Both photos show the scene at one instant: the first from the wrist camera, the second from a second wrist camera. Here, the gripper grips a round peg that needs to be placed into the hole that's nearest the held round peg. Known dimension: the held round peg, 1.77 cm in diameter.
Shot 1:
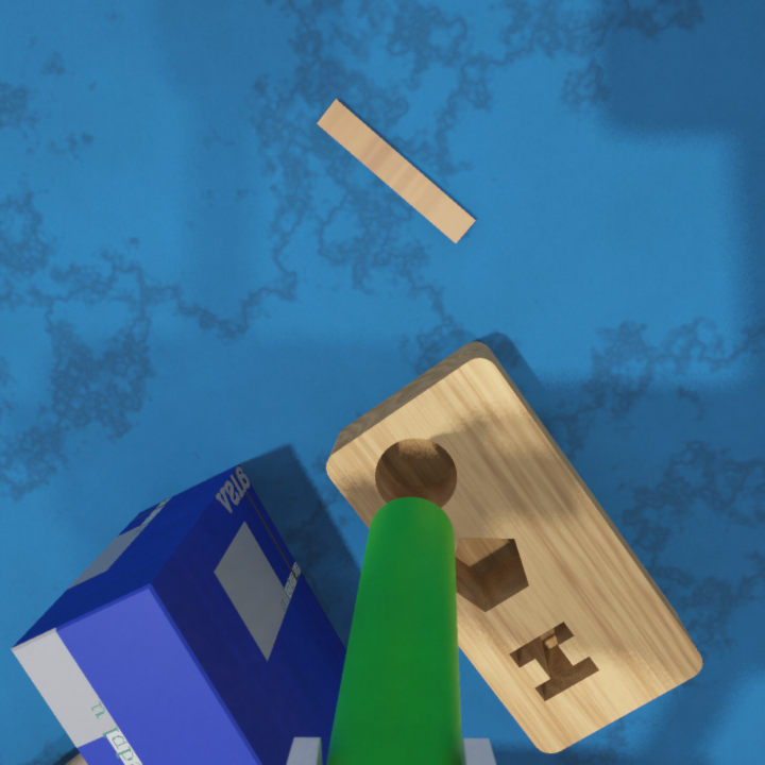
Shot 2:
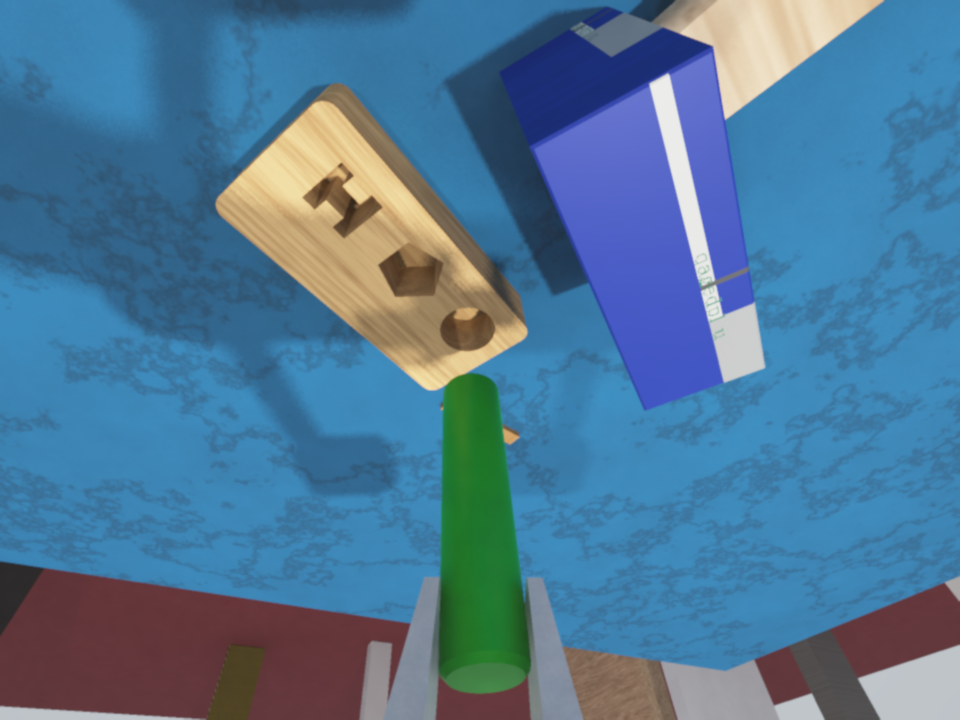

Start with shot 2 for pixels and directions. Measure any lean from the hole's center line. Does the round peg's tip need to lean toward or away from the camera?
It needs to lean toward the camera.

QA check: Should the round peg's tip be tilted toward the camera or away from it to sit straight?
The tip should be tilted 3.3° toward the camera.

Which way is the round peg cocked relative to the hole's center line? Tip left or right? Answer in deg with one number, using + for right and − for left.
0.0

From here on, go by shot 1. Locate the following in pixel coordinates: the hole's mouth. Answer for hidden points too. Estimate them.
(415, 477)

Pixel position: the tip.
(411, 532)

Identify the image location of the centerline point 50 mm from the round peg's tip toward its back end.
(399, 693)

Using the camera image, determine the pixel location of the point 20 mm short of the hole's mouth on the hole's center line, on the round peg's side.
(413, 508)

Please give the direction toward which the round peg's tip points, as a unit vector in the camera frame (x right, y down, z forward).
[0.07, -0.28, 0.96]

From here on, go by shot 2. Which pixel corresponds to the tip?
(470, 391)

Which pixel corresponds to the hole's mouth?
(467, 330)

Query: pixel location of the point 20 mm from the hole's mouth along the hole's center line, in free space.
(469, 366)

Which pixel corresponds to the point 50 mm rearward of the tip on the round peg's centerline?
(478, 532)

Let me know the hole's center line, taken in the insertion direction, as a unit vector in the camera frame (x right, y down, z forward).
[-0.05, -0.65, 0.75]

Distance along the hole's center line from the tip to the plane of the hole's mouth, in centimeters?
3.24 cm

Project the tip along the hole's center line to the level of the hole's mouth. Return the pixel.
(467, 329)

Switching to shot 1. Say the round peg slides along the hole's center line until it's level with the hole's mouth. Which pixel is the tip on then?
(416, 478)
